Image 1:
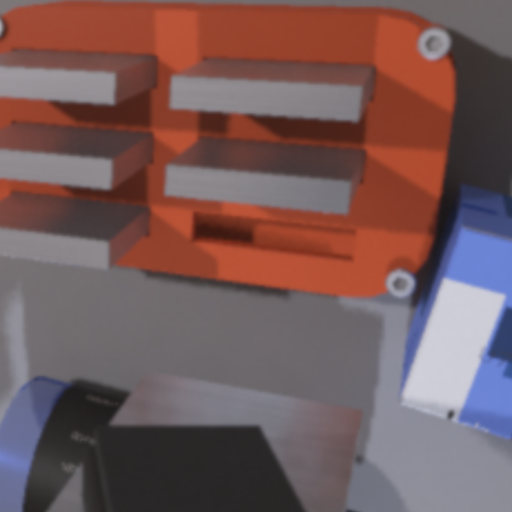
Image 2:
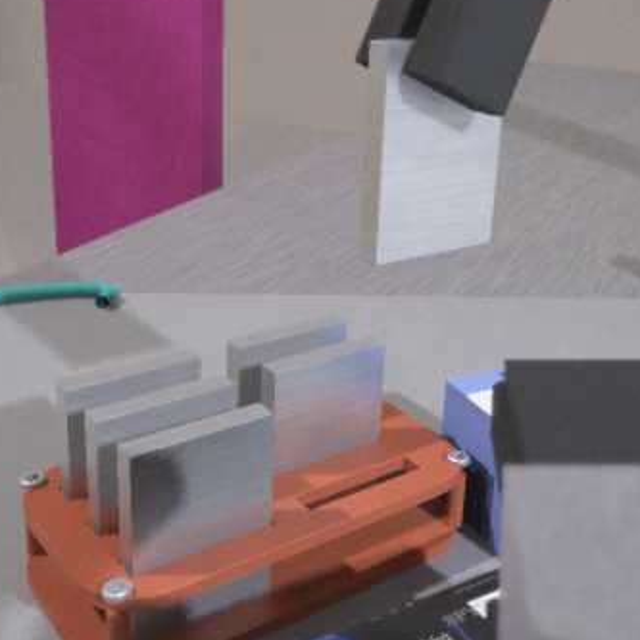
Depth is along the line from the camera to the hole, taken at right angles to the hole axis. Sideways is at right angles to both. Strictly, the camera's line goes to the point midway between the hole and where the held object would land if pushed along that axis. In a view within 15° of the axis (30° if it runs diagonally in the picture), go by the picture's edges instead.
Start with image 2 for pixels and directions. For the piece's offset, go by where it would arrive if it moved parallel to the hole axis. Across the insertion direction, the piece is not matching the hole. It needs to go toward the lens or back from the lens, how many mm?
Back from the lens, 3 mm.
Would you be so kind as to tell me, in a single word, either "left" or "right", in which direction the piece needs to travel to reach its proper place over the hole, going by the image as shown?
left
